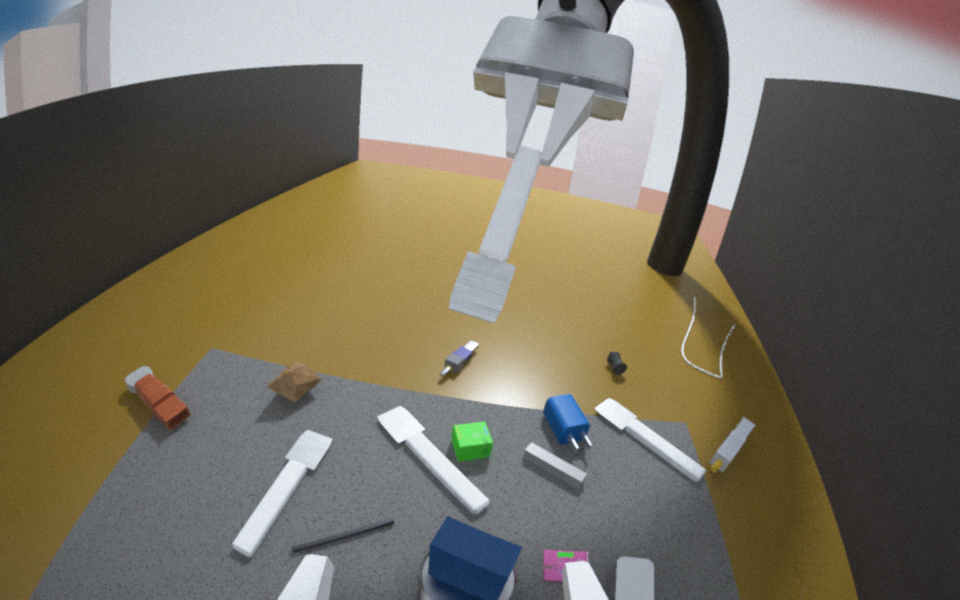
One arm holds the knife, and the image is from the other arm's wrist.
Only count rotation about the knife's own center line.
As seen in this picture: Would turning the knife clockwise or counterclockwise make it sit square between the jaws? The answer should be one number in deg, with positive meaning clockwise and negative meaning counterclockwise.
-5
